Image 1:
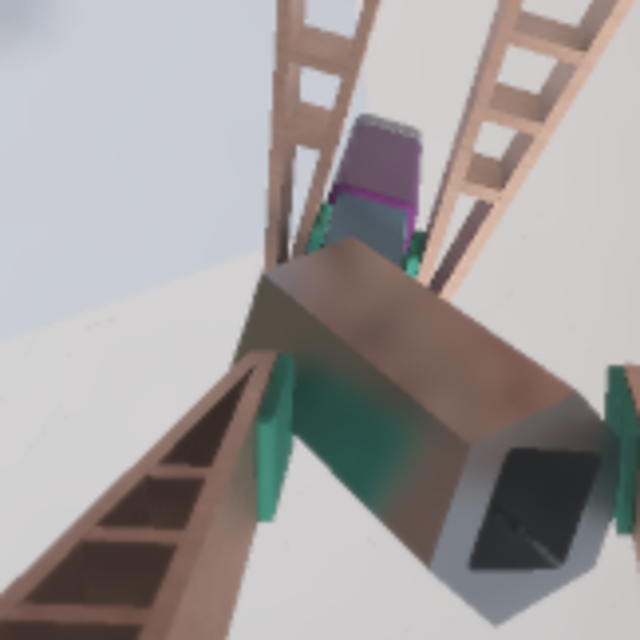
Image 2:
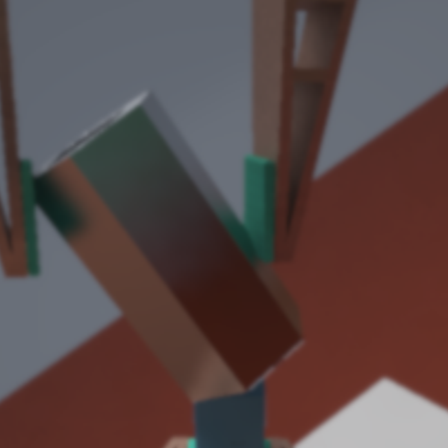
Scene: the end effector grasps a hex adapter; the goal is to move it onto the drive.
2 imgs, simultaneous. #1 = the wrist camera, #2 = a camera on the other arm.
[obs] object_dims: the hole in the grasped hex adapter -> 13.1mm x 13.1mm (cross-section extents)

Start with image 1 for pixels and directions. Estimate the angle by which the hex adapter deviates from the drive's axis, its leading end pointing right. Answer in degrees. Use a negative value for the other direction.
-34

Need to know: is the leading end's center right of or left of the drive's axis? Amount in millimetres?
Left, 3.0 mm

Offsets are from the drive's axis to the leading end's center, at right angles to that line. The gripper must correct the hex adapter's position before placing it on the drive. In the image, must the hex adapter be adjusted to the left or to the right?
To the right

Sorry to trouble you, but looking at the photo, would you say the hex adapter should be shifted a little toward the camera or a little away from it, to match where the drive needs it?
away
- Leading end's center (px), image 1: (320, 329)
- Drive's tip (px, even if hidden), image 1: (340, 340)
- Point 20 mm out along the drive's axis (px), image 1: (328, 398)
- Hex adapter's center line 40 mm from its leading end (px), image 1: (503, 482)
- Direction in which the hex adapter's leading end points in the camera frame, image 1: [-0.55, -0.25, 0.80]
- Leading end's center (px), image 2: (247, 354)
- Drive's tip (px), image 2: (229, 379)
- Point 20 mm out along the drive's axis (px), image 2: (230, 276)
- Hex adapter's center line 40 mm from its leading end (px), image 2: (109, 166)
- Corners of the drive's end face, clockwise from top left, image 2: (196, 364), (263, 365), (265, 396), (193, 396)
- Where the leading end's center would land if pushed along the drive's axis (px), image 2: (247, 387)
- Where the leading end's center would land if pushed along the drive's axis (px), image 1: (324, 312)
